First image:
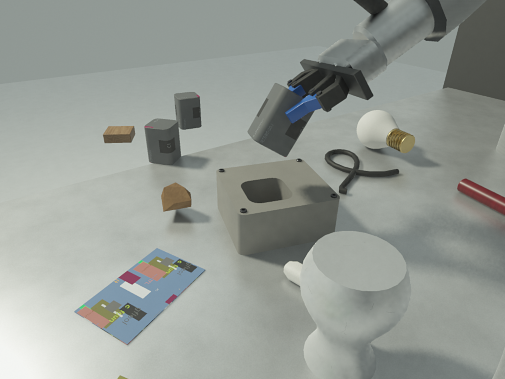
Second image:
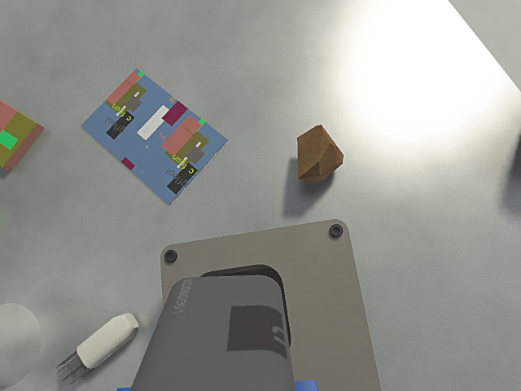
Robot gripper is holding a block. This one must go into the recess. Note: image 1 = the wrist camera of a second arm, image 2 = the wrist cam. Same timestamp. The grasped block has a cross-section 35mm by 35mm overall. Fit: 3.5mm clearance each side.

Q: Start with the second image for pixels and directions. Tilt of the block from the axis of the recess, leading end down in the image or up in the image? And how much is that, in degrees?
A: up, 31 degrees
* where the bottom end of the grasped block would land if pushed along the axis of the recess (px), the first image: [264, 187]
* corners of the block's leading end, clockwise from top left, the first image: [246, 131], [277, 147], [287, 158], [254, 141]
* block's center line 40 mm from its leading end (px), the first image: [290, 103]
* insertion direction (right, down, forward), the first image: [-0.01, 0.87, 0.50]
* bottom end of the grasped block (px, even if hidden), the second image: [227, 323]
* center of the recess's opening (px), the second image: [239, 316]
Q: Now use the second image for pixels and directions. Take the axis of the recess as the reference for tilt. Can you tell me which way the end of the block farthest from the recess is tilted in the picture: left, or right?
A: Right
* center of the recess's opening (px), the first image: [266, 189]
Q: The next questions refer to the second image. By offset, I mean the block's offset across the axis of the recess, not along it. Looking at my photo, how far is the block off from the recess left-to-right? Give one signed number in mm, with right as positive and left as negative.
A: +3.9 mm
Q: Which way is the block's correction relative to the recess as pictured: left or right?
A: Left
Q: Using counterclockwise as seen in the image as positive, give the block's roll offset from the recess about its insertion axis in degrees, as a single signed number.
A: -8
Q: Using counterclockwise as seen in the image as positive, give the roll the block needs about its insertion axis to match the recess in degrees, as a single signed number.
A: 8
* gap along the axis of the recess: 43.2 mm
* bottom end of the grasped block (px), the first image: [266, 144]
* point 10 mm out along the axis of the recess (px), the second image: [235, 317]
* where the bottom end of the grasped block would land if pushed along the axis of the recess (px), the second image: [248, 315]
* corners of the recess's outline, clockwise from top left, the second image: [189, 274], [279, 261], [294, 361], [197, 374]
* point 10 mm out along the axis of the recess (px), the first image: [266, 180]
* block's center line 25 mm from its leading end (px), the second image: [221, 384]
